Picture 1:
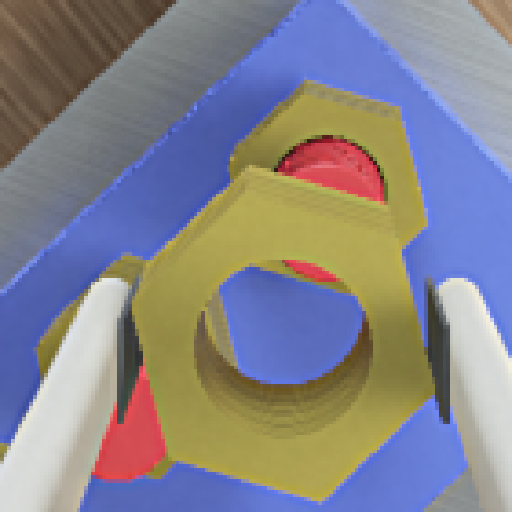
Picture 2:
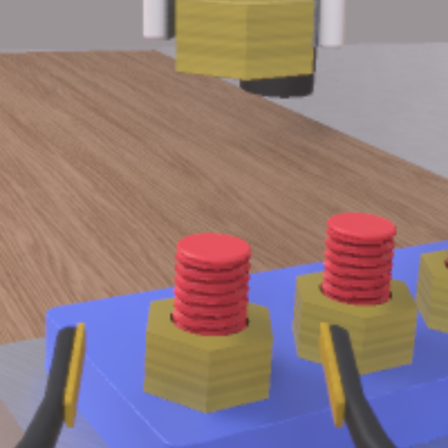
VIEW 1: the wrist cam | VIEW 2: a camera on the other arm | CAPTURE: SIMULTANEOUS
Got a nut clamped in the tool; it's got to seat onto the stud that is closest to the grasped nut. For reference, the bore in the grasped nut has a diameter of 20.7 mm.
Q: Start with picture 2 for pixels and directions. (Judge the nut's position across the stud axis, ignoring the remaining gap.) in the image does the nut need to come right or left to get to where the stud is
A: left

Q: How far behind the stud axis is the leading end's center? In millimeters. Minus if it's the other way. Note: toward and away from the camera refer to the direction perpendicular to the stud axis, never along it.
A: -2.1

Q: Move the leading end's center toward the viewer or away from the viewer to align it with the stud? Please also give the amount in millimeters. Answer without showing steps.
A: 2.1 mm away

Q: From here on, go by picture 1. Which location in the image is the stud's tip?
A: [326, 222]

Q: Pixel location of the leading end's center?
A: [284, 304]

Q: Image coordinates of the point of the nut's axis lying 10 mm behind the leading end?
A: [283, 329]

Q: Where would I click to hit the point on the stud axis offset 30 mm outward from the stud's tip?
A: [323, 275]

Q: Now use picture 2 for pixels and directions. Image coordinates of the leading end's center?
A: [242, 66]

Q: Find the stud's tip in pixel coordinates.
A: [214, 245]

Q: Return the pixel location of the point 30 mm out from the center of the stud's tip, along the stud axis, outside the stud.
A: [220, 131]

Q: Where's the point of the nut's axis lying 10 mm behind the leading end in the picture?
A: [243, 25]

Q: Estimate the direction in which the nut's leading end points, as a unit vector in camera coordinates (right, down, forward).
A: [-0.01, 0.97, 0.23]

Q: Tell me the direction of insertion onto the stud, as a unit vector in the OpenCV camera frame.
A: [-0.05, 0.97, 0.23]

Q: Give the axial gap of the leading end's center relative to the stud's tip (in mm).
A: 47.0

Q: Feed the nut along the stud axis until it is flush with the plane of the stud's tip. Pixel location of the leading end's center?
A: [230, 249]

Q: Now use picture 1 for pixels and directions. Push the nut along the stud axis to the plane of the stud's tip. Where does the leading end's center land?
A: [297, 215]
